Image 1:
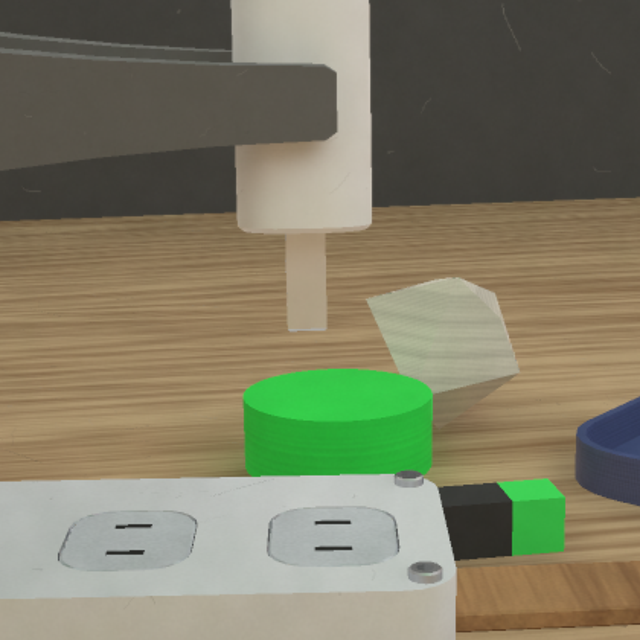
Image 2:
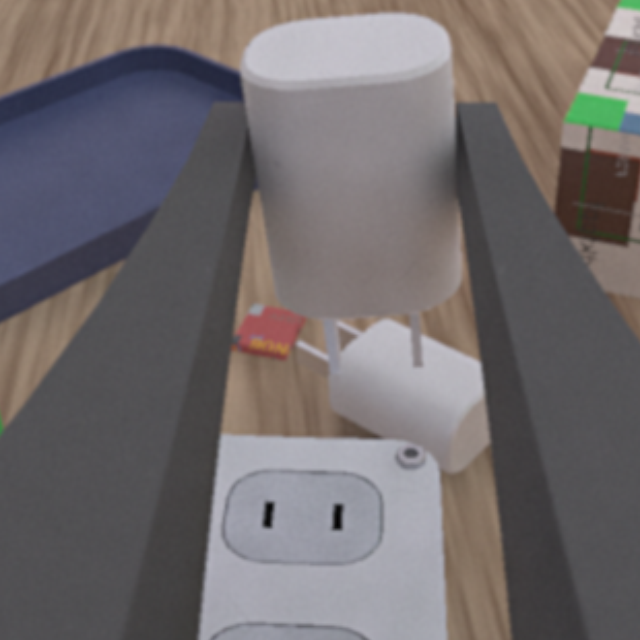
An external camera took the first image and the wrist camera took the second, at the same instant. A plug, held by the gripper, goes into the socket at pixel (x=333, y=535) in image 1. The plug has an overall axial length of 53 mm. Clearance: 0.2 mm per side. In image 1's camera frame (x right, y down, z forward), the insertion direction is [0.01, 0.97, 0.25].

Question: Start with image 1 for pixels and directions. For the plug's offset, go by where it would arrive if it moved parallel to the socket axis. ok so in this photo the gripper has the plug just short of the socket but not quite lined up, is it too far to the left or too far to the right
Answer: too far to the left
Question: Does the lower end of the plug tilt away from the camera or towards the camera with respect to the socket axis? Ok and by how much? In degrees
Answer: 5° towards
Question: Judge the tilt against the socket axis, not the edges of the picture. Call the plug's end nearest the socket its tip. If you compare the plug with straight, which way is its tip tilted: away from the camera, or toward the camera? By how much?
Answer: Toward the camera, 5 degrees
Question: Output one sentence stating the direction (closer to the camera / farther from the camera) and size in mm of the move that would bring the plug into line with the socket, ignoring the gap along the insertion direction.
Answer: Move it 12.9 mm farther from the camera.
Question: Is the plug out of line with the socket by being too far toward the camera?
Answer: Yes
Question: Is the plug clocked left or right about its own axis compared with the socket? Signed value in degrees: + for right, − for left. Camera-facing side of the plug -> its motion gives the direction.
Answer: 2
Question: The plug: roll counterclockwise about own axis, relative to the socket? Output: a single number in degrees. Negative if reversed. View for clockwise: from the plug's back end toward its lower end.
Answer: 2
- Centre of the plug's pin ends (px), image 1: (306, 324)
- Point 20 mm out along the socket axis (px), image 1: (331, 429)
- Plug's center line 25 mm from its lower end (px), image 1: (303, 172)
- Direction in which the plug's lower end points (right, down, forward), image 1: [0.02, 0.99, 0.16]
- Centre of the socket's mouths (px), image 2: (303, 515)
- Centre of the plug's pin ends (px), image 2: (376, 359)
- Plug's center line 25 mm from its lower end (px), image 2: (362, 225)
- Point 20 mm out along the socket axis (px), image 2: (299, 440)
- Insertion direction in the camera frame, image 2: [0.00, 0.90, 0.43]
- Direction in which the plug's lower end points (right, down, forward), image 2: [0.09, 0.90, 0.43]
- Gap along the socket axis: 42.2 mm
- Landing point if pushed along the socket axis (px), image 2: (373, 533)
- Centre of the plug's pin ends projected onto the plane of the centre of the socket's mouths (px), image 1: (311, 563)
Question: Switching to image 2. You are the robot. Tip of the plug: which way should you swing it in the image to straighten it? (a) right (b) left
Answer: b
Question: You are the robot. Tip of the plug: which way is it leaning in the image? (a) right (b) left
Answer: a
